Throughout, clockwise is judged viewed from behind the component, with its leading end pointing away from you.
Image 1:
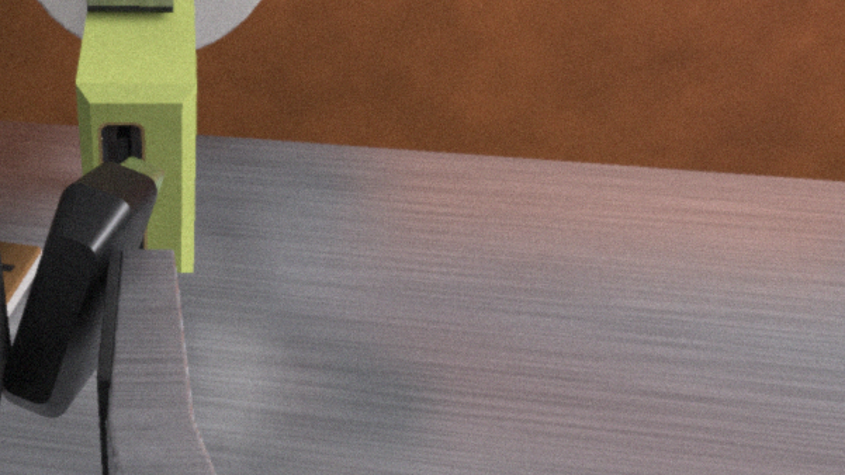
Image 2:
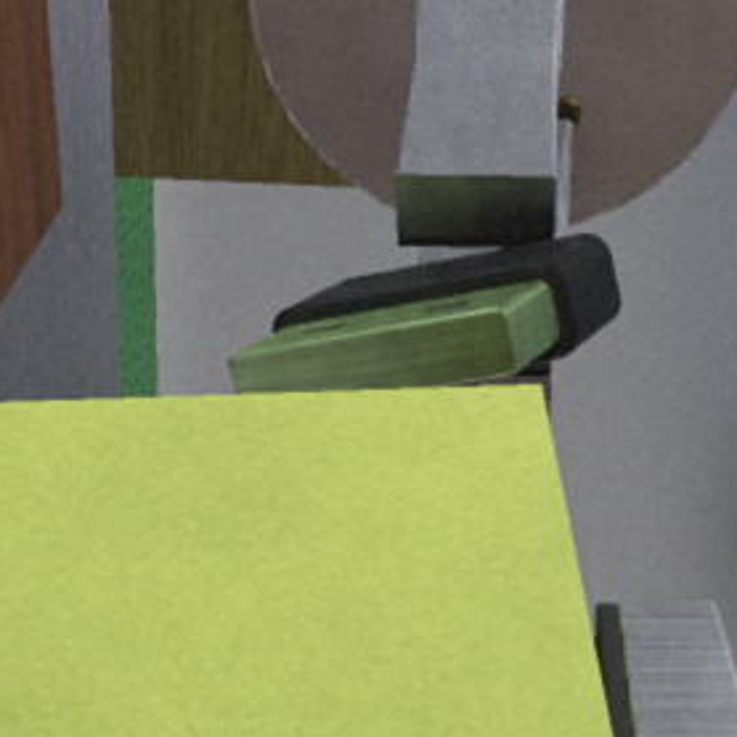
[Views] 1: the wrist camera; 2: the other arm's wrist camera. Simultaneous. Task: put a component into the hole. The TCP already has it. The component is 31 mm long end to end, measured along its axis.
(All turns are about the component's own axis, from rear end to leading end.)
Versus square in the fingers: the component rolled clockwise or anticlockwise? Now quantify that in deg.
Clockwise, 19 deg

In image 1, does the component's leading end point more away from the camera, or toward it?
Away

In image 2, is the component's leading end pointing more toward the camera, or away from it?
Toward
